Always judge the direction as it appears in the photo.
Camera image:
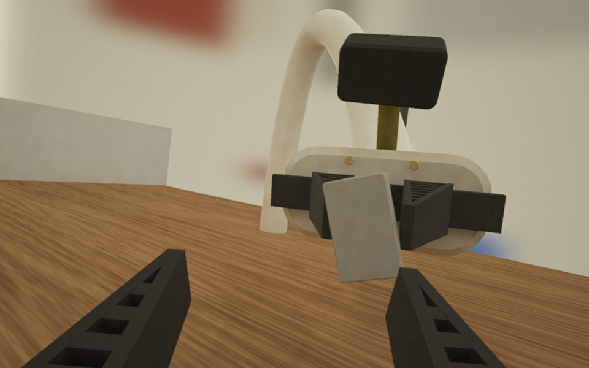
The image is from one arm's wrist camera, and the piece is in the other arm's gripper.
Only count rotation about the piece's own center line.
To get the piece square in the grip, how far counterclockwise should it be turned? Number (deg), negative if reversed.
-15
